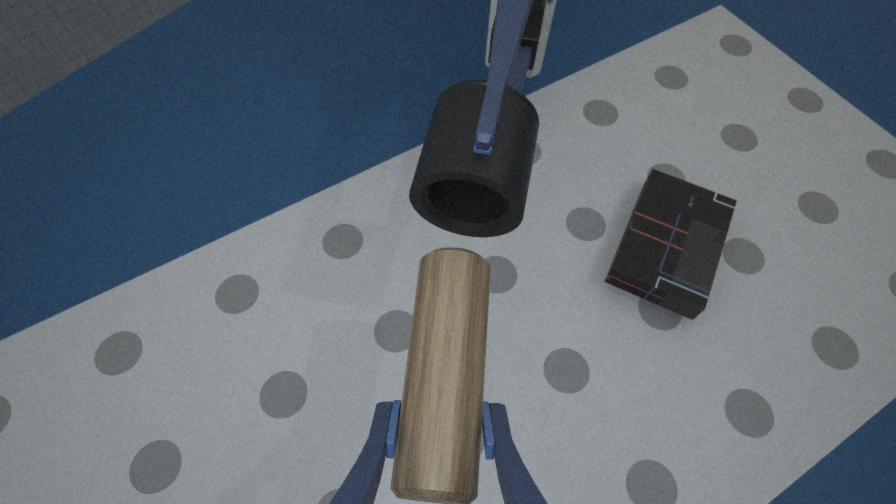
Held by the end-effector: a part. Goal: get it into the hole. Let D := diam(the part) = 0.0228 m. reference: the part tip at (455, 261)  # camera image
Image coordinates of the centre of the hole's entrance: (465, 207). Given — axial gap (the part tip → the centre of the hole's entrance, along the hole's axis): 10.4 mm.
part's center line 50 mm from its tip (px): (440, 422)
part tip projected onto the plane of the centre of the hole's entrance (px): (461, 233)
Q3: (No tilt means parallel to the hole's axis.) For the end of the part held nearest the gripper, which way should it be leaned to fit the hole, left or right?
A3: left
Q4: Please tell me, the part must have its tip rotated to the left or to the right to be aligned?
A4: To the right.
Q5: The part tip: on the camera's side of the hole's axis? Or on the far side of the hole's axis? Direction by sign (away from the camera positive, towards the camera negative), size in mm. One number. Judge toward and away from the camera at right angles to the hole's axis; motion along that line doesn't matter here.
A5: 16.4
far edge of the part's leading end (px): (452, 273)
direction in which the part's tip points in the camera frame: [0.09, -0.88, 0.46]
